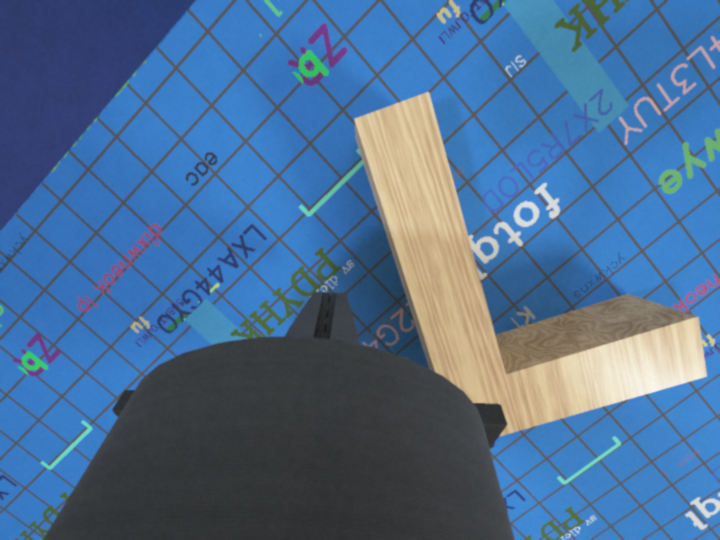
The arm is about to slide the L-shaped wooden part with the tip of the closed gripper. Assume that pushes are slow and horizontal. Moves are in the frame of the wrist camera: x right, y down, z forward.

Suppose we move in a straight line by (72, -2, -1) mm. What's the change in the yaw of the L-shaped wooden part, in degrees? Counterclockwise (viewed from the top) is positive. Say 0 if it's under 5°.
-15
